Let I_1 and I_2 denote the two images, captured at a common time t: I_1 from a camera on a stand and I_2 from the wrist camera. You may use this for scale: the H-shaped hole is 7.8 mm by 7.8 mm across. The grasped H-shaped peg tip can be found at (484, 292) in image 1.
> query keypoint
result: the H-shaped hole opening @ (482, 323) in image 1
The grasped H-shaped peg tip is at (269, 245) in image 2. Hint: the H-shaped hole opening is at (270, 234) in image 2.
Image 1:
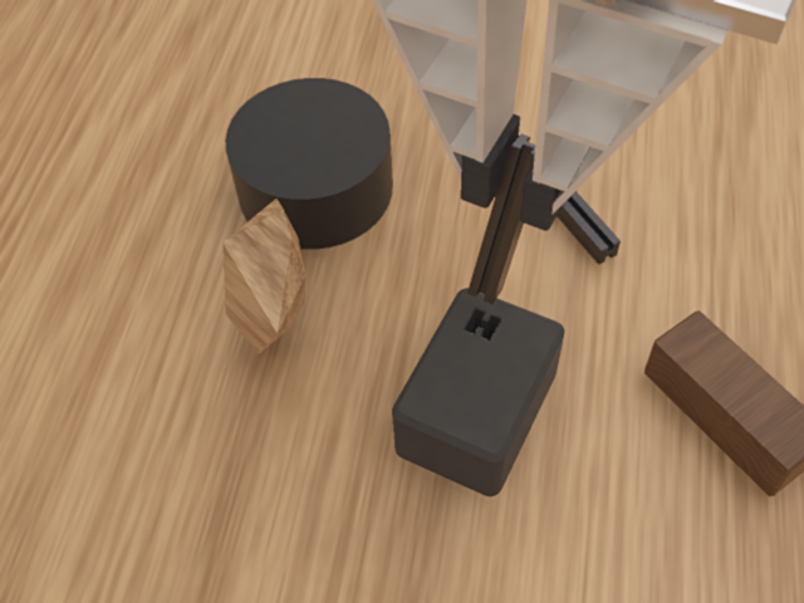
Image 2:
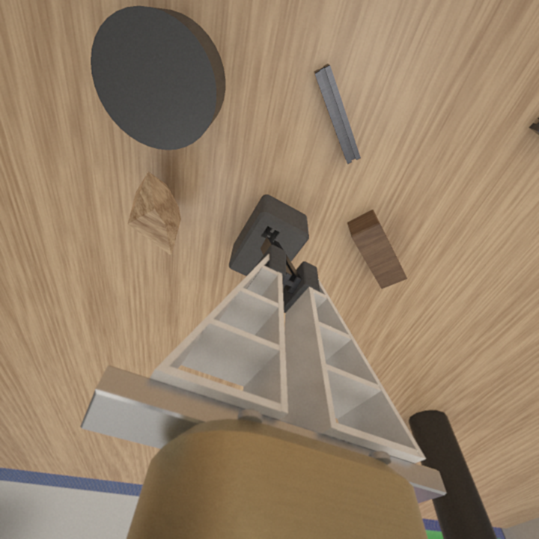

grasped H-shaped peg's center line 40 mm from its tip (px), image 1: (522, 168)
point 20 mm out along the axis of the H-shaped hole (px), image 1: (485, 282)
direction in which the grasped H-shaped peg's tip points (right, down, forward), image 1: [-0.18, 0.75, 0.64]
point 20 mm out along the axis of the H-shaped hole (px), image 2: (268, 254)
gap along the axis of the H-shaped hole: 13.1 mm
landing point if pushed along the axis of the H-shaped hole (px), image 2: (270, 232)
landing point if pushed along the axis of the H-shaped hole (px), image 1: (482, 318)

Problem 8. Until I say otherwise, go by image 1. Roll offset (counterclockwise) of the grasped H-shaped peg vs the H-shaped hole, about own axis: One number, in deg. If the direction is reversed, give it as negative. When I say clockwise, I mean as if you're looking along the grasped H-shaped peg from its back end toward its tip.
-1

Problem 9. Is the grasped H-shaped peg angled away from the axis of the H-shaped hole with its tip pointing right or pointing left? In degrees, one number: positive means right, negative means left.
-10

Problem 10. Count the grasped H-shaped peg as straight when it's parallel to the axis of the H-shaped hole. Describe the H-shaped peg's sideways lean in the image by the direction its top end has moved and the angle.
Right, 10°

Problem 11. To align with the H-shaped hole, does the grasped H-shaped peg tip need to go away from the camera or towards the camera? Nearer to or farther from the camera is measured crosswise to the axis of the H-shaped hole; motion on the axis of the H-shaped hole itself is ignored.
towards

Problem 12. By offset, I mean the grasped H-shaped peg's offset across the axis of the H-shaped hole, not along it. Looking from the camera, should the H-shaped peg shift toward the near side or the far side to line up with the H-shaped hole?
Near side

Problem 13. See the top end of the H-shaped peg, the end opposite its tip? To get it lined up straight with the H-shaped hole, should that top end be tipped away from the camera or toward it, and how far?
Toward the camera, 16 degrees.

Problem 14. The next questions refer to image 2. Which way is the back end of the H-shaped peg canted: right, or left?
It's canted right.

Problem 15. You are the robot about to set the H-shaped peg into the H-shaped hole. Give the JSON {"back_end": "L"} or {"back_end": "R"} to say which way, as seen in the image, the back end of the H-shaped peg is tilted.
{"back_end": "R"}
